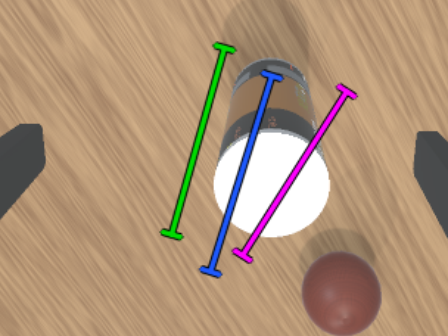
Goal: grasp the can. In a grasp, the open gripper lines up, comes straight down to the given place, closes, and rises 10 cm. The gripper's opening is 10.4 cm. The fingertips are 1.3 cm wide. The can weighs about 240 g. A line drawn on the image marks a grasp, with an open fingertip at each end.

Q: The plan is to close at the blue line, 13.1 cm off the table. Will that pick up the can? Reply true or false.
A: true
